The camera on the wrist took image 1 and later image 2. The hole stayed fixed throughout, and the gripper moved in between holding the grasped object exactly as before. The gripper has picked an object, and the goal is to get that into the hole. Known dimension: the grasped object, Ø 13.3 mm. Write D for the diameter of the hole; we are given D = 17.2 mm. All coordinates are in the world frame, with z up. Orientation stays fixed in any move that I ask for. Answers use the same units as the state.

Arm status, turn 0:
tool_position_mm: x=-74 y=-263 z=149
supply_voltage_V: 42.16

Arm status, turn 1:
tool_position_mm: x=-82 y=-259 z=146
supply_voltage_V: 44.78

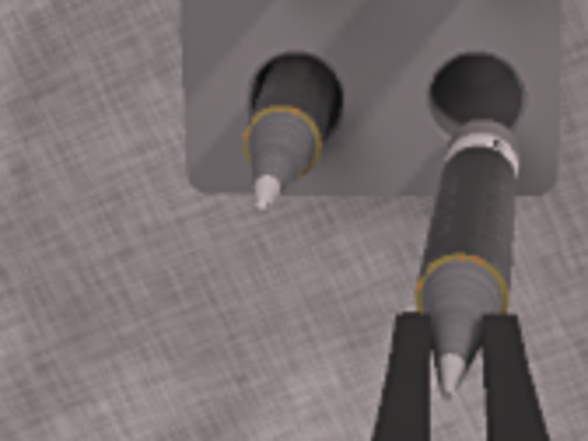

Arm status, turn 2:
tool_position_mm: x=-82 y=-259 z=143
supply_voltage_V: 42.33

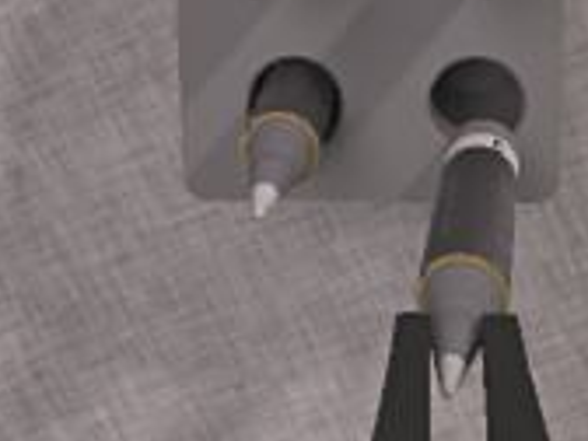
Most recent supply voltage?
42.33 V

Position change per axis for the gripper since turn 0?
x=-8 y=4 z=-6

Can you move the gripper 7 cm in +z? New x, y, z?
x=-82 y=-259 z=213
